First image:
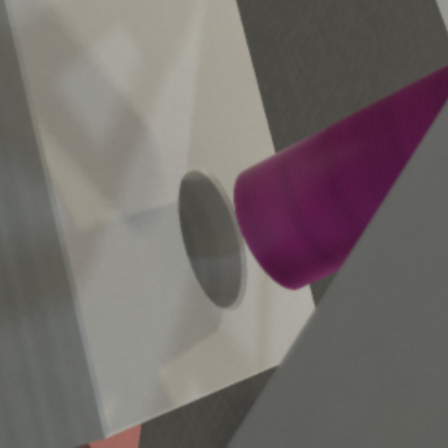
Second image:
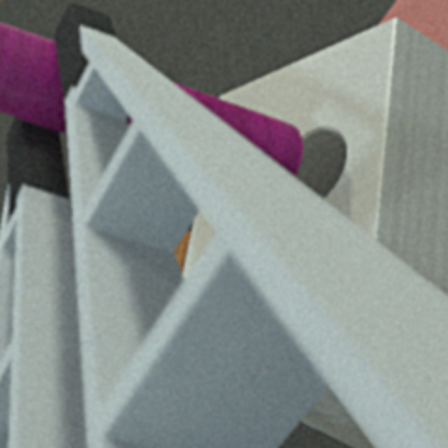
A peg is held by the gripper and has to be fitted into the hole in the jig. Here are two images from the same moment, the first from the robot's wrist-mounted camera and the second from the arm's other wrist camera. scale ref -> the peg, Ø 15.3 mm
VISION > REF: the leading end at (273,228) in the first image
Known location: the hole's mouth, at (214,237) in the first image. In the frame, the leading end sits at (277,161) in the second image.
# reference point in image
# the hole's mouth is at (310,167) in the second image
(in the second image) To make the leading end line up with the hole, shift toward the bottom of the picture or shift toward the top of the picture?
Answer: Up
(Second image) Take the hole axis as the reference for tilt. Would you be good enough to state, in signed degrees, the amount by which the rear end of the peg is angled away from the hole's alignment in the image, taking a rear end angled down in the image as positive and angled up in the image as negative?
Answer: +11°
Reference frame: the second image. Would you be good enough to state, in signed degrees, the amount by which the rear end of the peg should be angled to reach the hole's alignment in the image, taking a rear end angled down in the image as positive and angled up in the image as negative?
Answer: -11°
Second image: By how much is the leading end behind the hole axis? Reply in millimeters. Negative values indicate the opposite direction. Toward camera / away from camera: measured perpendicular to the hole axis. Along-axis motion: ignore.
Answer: -3
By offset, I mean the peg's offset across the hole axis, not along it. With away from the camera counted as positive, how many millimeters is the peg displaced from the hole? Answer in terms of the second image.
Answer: -3 mm
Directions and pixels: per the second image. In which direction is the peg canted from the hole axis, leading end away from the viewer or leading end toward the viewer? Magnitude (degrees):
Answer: Toward, 3°
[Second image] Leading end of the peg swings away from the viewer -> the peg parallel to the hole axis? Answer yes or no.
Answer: Yes
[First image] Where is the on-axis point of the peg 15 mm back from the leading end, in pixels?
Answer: (380,174)
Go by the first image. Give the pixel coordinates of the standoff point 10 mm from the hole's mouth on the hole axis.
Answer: (289,214)
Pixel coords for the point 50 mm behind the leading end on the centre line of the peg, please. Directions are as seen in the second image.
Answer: (33,78)
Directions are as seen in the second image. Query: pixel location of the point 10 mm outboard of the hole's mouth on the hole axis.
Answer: (270,144)
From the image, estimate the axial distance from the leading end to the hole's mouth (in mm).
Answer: 9 mm
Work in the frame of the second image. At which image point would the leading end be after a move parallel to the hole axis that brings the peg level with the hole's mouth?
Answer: (312,181)
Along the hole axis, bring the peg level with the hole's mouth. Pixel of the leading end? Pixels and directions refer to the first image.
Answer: (205,248)
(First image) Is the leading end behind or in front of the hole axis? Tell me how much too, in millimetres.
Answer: In front, 4 mm
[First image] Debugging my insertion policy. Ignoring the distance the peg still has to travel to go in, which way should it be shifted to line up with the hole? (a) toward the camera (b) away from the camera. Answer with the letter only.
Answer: b
